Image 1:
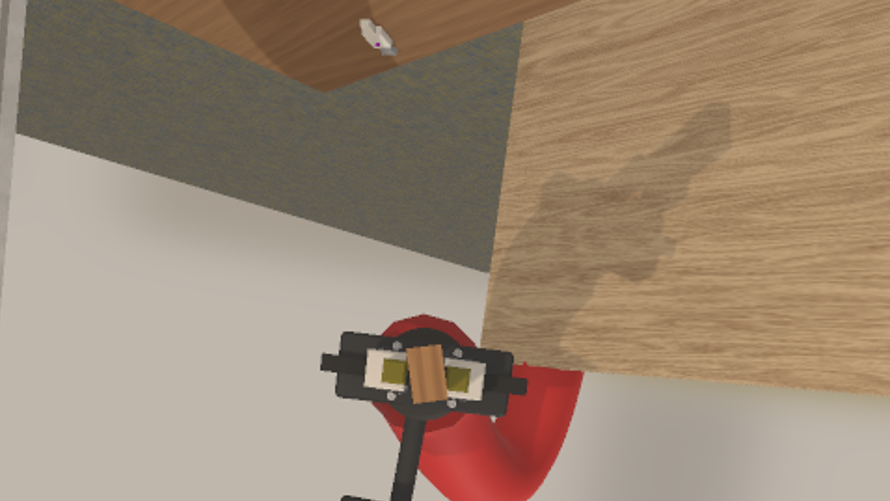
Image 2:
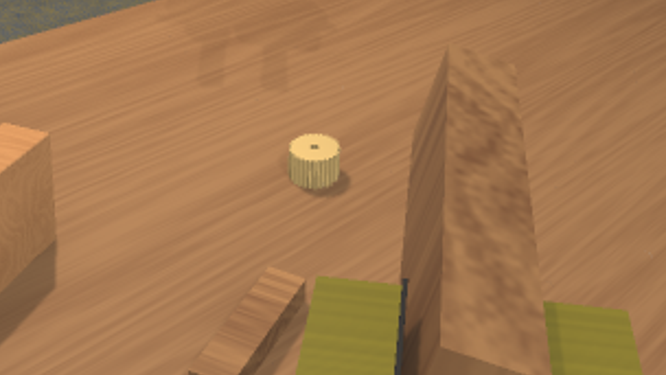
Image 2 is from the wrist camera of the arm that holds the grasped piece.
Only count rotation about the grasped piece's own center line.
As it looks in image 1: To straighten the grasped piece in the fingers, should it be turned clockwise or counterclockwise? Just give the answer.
Clockwise
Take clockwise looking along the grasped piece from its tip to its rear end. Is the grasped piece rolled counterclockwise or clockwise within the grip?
Counterclockwise
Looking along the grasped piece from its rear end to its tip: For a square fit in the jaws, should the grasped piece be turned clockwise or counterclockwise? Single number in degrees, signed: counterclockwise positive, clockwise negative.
14
